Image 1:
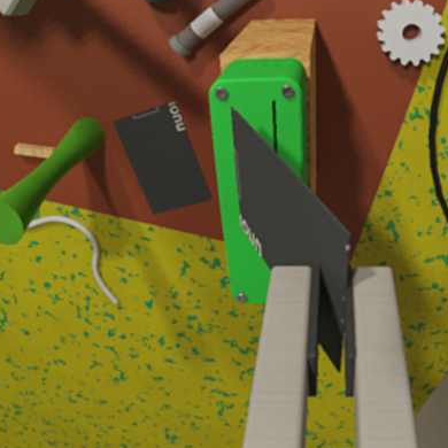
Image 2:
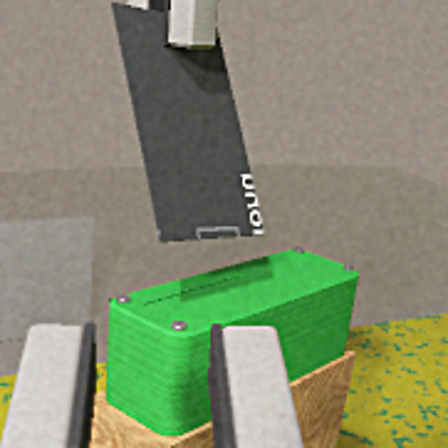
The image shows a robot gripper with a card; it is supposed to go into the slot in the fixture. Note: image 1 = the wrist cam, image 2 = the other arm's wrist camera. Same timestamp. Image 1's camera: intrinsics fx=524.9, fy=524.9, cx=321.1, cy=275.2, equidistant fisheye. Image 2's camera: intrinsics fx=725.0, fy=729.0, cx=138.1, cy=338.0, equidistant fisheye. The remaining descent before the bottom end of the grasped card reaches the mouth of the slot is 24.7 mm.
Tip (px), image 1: [236, 169]
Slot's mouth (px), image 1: [276, 160]
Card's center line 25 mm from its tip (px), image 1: [260, 200]
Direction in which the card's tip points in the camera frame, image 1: [-0.46, -0.60, 0.66]
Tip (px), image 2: [215, 238]
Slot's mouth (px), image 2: [196, 288]
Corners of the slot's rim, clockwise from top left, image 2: [144, 302], [239, 275], [241, 276], [146, 304]
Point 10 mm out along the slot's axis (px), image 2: [198, 263]
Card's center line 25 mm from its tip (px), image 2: [201, 169]
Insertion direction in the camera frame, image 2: [-0.06, 0.90, 0.42]
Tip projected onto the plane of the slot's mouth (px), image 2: [209, 303]
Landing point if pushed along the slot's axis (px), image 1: [245, 145]

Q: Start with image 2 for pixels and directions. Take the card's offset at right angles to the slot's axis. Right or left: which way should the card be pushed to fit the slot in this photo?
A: It should be pushed to the left.

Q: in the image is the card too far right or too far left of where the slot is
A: too far right

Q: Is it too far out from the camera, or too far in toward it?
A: Too far in toward the camera, 14.1 mm.

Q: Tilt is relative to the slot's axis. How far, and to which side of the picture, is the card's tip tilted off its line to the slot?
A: 17.0° to the right

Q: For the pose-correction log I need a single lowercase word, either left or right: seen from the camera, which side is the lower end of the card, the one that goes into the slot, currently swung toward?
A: right

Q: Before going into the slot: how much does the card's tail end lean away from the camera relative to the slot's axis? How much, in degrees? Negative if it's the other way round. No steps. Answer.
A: 23.3

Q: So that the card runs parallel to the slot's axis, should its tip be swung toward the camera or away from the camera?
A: Away

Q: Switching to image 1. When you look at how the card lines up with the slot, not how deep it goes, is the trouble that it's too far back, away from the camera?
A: No
